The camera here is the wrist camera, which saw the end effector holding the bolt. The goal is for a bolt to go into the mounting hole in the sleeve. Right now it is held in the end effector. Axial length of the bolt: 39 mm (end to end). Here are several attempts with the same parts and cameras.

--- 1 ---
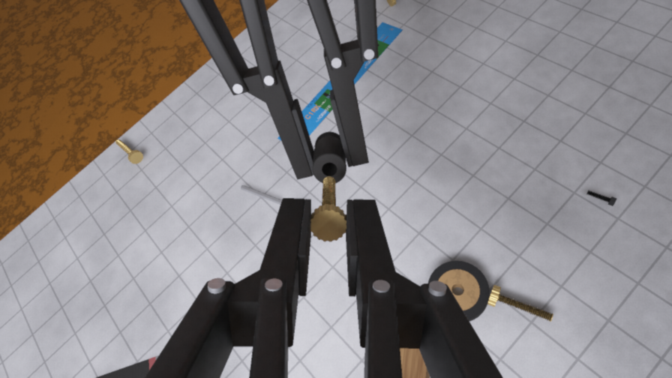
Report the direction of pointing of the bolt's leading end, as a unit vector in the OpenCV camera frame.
[-0.01, -0.44, 0.90]

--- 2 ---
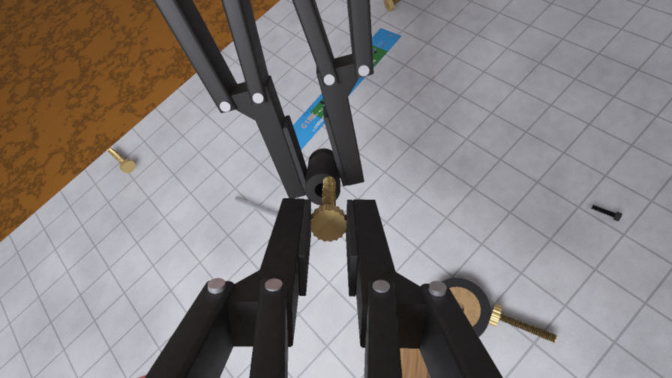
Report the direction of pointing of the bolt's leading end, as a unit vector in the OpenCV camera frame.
[-0.01, -0.44, 0.90]

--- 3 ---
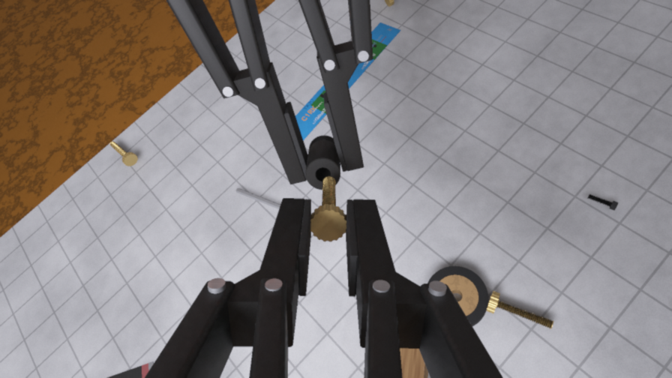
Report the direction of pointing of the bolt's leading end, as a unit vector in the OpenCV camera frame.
[-0.01, -0.44, 0.90]

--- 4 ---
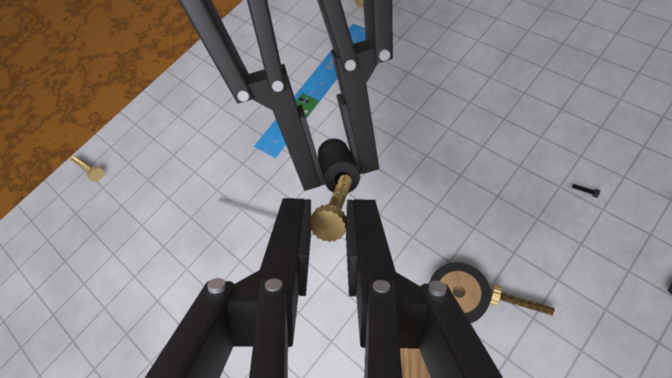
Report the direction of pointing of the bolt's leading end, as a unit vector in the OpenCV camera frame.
[0.20, -0.47, 0.86]
